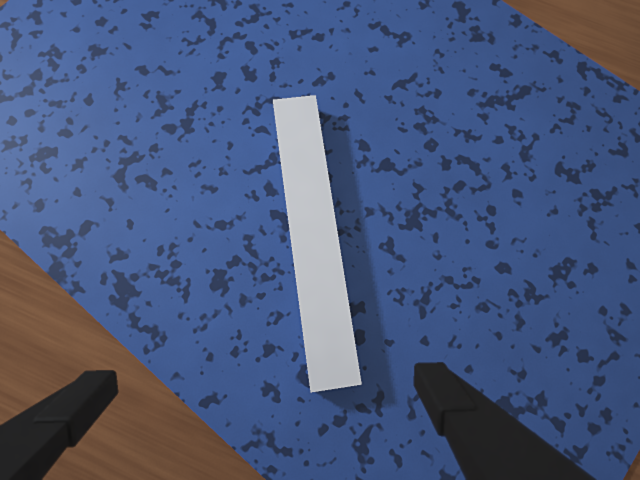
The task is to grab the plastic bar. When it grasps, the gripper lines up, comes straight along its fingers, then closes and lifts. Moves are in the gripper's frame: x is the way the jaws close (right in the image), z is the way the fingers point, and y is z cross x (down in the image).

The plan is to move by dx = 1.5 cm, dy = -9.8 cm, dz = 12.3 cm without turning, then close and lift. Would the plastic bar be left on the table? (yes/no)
yes

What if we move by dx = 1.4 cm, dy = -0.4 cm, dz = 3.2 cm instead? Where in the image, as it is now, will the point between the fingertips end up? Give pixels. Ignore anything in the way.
(318, 315)

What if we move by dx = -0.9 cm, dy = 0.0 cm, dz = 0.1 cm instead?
(233, 376)

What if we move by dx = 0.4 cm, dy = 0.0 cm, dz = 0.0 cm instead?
(282, 377)

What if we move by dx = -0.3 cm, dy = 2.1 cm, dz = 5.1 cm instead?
(273, 359)

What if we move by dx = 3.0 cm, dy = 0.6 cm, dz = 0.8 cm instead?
(378, 379)

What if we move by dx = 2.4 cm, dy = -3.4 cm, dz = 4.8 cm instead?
(342, 218)

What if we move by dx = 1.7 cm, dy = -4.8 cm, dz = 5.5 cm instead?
(324, 178)
